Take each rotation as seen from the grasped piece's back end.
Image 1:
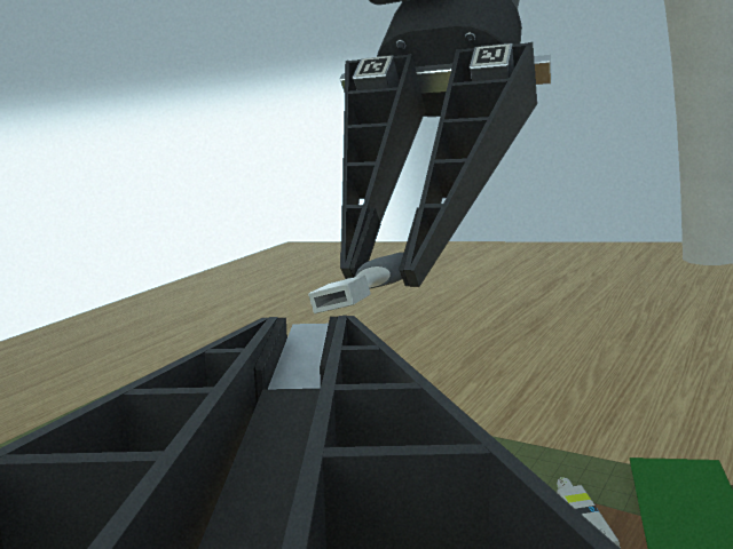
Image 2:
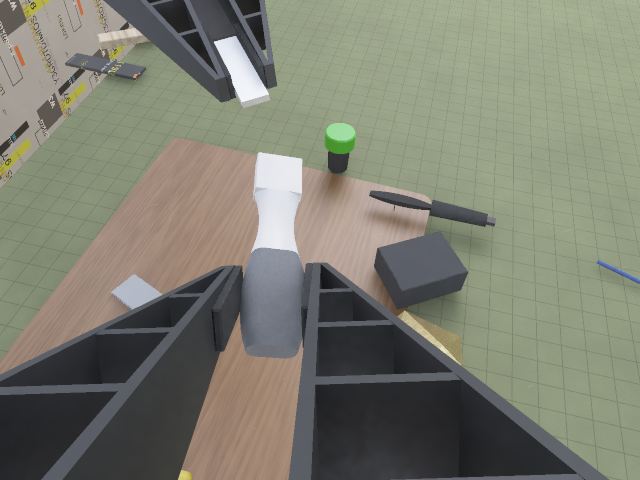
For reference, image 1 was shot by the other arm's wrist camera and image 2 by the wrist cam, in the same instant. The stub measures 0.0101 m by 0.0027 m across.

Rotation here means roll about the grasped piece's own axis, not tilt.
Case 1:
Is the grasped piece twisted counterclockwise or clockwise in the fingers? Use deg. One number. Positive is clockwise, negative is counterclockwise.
15

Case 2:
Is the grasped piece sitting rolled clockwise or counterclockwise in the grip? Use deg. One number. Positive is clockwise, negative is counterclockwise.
15

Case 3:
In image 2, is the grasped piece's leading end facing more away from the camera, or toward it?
away

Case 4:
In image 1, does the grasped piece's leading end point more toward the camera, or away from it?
toward
